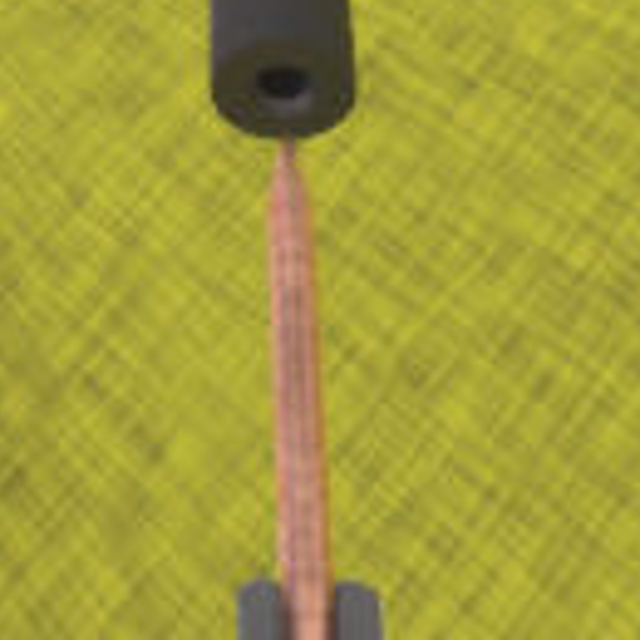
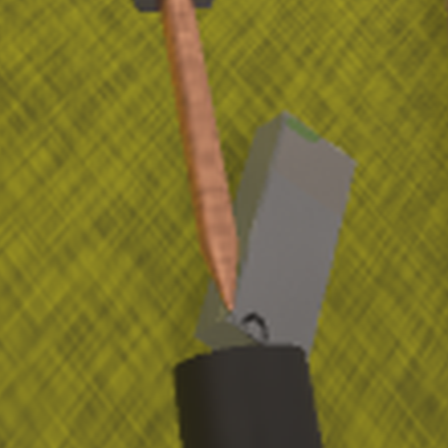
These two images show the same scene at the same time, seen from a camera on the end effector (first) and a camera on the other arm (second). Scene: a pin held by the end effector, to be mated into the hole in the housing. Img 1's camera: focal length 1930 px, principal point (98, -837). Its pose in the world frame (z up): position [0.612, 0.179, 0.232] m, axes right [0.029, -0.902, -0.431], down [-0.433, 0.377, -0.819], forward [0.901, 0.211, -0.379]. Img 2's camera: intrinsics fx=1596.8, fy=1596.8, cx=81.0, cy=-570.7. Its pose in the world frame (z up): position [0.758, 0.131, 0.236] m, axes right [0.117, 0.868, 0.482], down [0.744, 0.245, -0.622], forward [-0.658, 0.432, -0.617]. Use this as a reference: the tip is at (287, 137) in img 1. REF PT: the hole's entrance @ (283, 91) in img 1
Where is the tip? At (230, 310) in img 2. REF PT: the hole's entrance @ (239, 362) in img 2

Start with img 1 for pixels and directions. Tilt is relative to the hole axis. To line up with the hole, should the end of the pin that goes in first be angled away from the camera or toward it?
away
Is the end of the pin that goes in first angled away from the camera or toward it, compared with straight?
toward
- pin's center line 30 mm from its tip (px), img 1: (305, 553)
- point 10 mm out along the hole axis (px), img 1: (288, 199)
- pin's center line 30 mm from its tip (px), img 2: (178, 19)
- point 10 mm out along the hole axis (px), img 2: (222, 246)
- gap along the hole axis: 4.4 mm
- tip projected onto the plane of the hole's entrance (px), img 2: (238, 362)
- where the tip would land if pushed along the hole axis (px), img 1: (285, 91)
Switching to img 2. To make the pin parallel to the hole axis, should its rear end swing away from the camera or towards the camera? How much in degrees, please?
towards, 7°
